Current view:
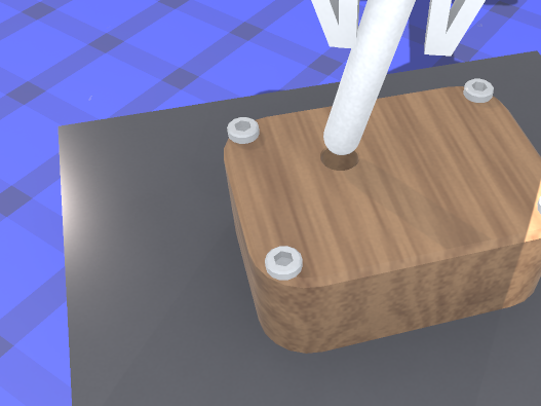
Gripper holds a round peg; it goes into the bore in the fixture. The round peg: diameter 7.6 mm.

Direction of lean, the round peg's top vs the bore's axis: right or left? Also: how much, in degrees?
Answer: Right, 14.6°
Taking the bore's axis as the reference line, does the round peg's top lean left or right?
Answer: Right
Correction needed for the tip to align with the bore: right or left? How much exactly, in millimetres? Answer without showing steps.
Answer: Right, 1 mm
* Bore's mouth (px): (340, 156)
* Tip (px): (337, 149)
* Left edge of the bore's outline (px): (321, 156)
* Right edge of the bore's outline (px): (358, 157)
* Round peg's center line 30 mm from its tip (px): (383, 21)
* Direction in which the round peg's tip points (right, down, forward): [-0.28, 0.56, 0.78]
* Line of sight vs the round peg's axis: 49.8°
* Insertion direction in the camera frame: [-0.03, 0.59, 0.81]
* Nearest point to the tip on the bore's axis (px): (340, 150)
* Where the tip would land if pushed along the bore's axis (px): (337, 155)
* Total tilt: 14.6°
